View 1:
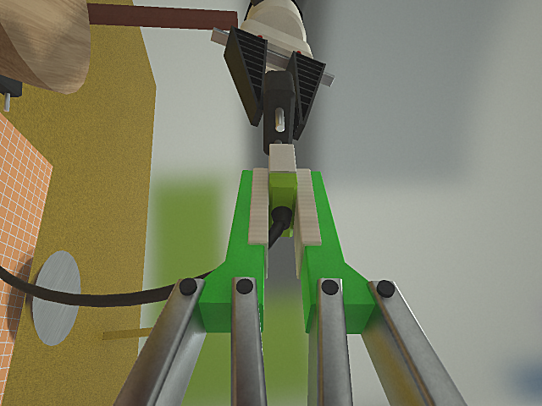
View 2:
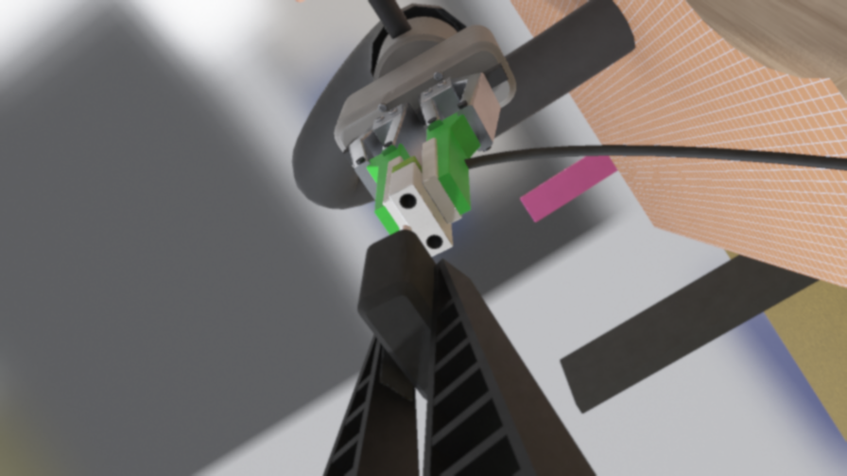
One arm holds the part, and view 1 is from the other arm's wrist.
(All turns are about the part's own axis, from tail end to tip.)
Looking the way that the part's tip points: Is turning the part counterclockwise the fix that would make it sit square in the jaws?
Yes
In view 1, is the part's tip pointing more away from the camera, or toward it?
Toward
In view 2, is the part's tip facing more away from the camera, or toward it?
Away
